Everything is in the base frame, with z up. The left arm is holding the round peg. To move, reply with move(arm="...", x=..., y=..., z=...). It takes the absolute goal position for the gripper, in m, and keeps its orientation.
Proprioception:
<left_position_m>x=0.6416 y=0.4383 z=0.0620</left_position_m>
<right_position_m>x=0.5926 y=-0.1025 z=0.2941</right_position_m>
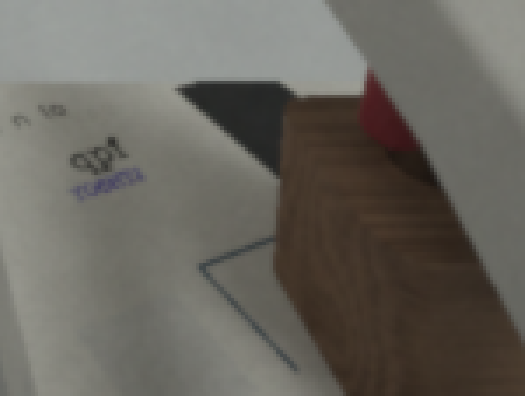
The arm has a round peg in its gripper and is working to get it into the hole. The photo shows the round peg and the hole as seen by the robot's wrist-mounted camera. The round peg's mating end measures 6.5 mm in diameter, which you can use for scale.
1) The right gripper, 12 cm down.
move(arm="right", x=0.5926, y=-0.1025, z=0.1741)
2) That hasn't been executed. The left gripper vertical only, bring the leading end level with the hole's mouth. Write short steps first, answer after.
Now at x=0.6416 y=0.4383 z=0.0620
Move by x=0.0000 y=0.0000 z=-0.0005
x: 0.6416 + 0.0000 = 0.6416
y: 0.4383 + 0.0000 = 0.4383
z: 0.0620 - 0.0005 = 0.0615
Final answer: move(arm="left", x=0.6416, y=0.4383, z=0.0615)
